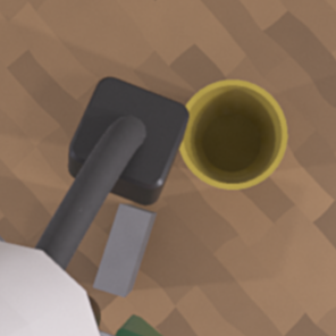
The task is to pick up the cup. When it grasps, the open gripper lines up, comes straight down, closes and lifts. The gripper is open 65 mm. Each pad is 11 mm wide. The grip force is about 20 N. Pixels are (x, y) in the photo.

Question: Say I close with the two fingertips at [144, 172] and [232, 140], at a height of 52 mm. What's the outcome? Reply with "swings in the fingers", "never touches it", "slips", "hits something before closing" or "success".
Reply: success
